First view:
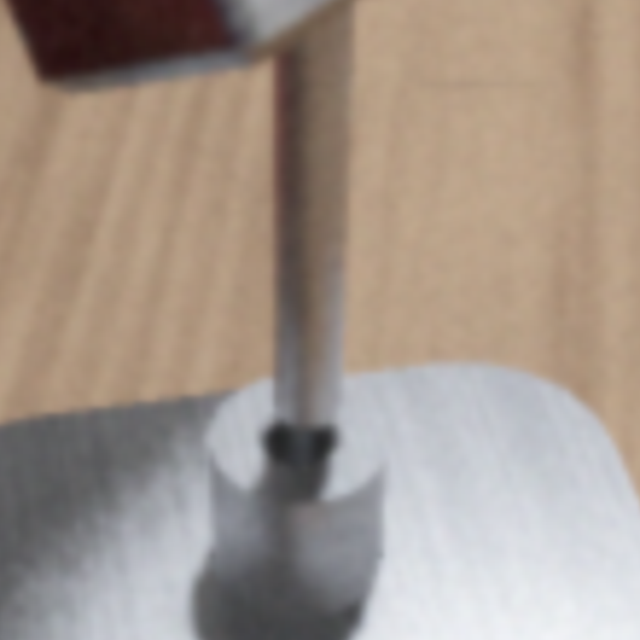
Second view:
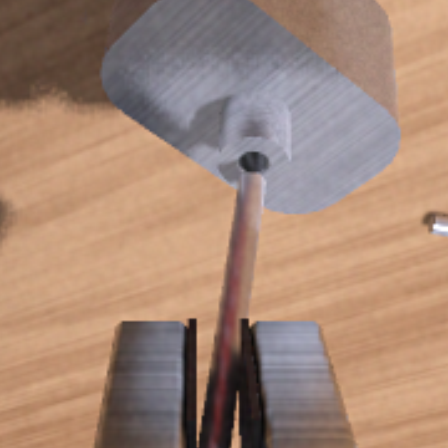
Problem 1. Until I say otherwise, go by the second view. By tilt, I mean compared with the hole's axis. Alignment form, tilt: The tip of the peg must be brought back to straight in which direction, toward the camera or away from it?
The tip must be brought back 2.7° away from the camera.
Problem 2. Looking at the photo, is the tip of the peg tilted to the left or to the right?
To the right.
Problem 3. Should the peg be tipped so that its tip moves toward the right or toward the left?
Its tip should move toward the left.
